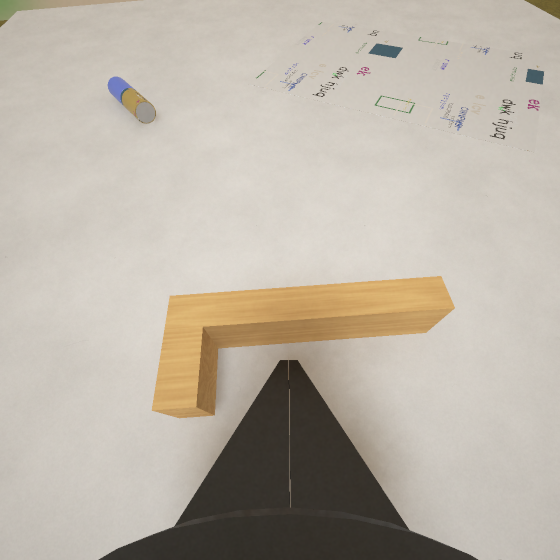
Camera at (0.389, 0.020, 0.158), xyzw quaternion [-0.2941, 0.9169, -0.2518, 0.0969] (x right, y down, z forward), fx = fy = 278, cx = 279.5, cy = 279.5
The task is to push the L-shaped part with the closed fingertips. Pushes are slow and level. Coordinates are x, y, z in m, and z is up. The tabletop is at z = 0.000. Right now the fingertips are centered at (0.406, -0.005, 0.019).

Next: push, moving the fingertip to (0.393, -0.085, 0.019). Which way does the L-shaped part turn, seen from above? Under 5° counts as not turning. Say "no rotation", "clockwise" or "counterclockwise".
counterclockwise

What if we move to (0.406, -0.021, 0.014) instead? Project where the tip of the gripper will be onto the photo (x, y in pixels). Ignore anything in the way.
(306, 351)

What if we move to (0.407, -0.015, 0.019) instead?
(300, 357)

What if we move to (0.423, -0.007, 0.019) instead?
(264, 352)

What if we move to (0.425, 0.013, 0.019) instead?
(236, 382)

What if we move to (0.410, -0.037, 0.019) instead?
(318, 321)
